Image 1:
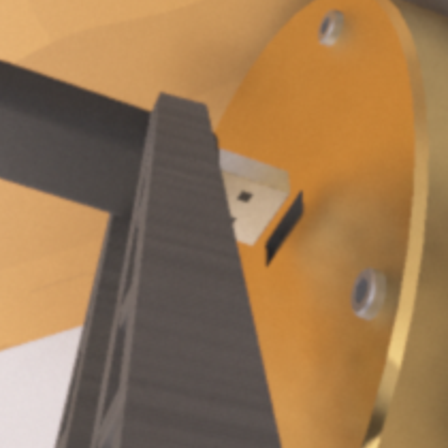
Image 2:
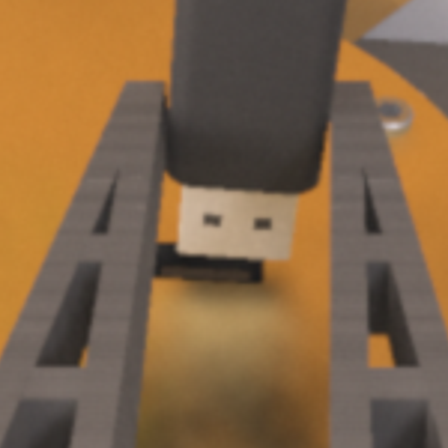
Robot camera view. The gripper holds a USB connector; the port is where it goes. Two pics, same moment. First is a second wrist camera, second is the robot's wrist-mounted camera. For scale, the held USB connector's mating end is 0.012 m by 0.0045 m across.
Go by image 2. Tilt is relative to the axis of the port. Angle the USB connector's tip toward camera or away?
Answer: toward

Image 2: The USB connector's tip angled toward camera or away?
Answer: away

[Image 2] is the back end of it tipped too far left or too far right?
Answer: right

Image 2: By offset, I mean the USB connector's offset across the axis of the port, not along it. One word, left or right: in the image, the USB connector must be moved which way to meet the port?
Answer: left
